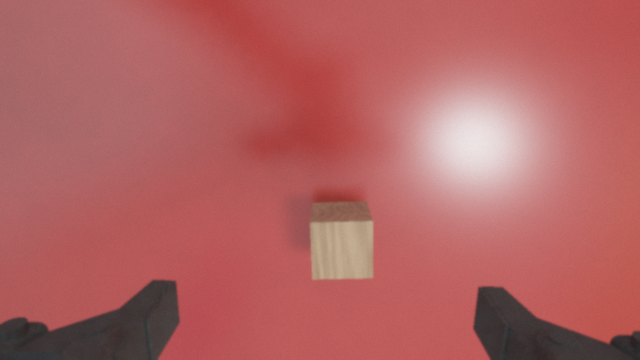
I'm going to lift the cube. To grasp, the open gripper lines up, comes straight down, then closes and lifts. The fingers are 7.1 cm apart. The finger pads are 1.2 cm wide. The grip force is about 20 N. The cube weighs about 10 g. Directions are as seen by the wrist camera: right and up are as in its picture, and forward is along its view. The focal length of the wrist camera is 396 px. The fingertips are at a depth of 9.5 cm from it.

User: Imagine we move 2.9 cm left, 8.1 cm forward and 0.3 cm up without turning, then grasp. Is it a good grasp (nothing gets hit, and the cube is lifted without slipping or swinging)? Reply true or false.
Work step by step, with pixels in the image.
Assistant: Open fingertips: (178, 239) and (337, 242)
Their height above the table: 1.6 cm
Way in: a finger hits the cube at (339, 239).
Answer: false

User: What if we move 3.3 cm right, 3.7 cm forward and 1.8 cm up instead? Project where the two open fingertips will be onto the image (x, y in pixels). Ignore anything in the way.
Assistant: (316, 214) and (531, 217)

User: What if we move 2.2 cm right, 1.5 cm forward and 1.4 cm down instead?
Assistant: (275, 336) and (532, 342)

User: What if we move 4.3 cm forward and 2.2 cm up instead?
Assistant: (222, 201) and (426, 204)
